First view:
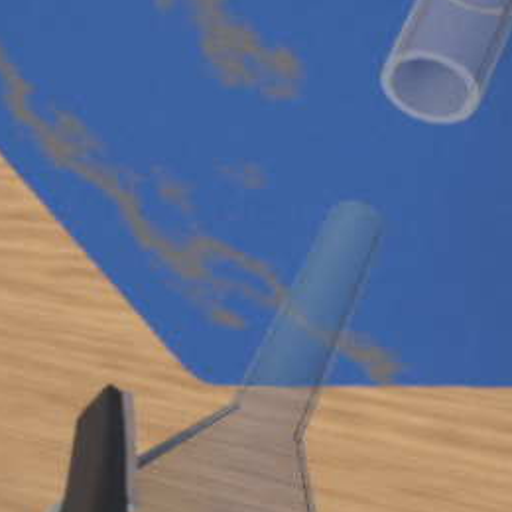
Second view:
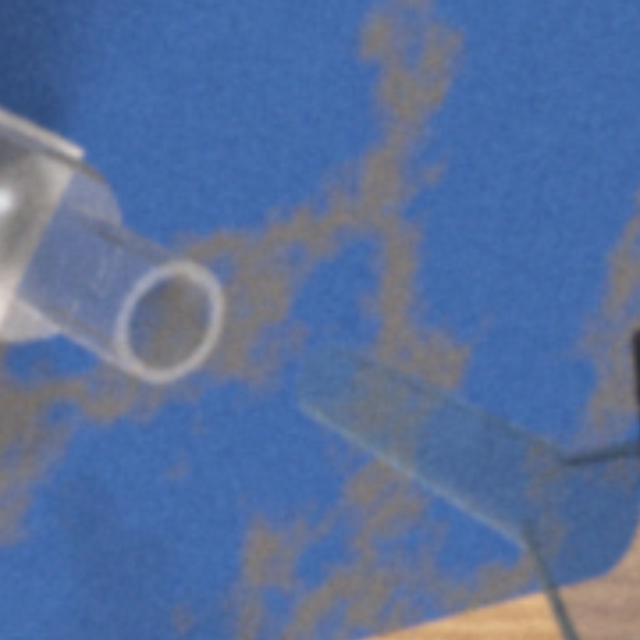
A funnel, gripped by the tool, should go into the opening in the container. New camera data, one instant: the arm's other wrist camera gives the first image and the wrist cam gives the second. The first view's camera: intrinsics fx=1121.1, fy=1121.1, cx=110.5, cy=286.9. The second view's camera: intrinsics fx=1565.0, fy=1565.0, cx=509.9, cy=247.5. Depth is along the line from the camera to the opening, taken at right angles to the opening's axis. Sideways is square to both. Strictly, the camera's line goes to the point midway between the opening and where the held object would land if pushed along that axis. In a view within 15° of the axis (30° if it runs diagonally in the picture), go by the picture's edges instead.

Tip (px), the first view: (359, 219)
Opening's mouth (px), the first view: (429, 87)
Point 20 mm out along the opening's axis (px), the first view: (384, 185)
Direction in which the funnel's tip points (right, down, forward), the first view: [0.45, -0.79, 0.42]
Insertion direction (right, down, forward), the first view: [0.45, -0.79, 0.42]
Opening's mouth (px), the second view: (170, 322)
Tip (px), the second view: (325, 379)
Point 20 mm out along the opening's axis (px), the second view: (272, 378)
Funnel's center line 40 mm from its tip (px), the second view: (592, 521)
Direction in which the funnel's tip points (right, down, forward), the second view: [-0.71, -0.29, 0.64]
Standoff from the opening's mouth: 25 mm
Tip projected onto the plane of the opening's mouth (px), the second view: (194, 309)
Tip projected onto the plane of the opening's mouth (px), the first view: (415, 97)
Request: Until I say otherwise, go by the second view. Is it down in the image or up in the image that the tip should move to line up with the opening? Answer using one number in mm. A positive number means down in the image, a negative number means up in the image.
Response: 3
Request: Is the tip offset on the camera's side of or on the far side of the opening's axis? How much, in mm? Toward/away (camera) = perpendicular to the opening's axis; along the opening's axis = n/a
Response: Far side, 2 mm
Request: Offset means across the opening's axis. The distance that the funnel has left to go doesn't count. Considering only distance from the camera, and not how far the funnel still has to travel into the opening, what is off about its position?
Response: It is too far from the camera
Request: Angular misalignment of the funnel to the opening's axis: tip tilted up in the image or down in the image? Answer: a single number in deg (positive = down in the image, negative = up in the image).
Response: 0
